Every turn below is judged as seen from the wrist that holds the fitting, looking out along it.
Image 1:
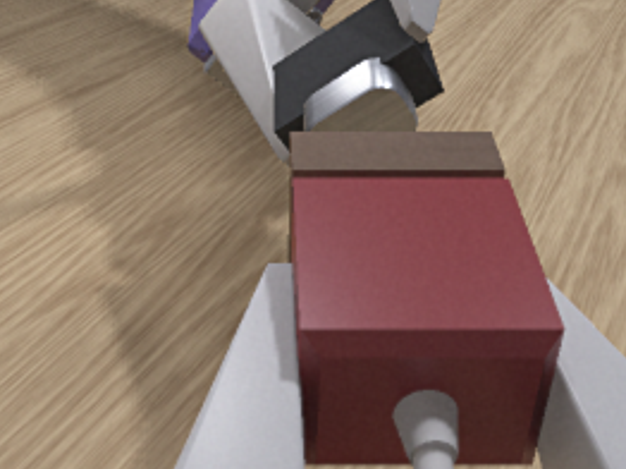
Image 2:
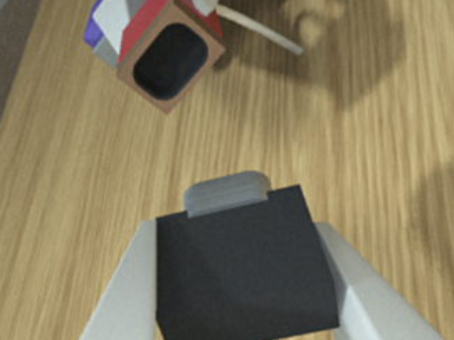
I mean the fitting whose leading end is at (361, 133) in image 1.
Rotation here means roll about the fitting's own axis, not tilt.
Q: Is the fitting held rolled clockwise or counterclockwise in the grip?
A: counterclockwise

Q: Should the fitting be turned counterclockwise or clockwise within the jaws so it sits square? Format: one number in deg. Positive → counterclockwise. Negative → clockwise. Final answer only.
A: -17
